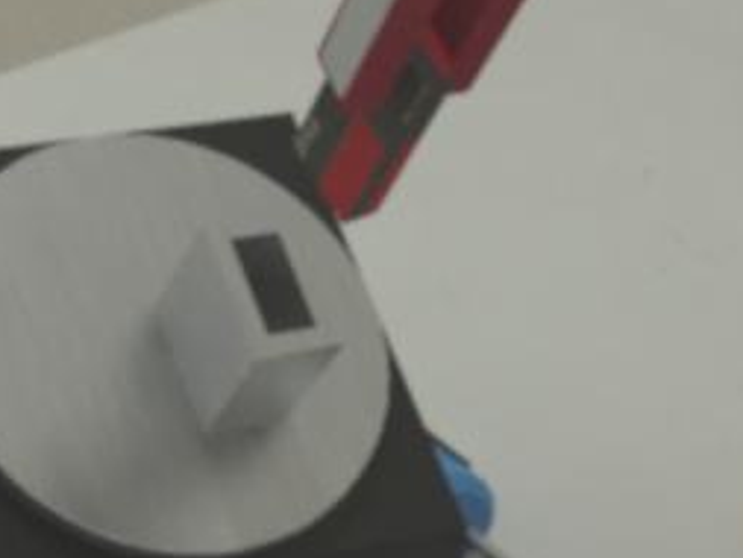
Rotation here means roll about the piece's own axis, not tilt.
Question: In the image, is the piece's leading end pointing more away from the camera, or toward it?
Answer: Away
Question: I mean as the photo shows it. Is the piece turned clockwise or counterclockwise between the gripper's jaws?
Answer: Counterclockwise
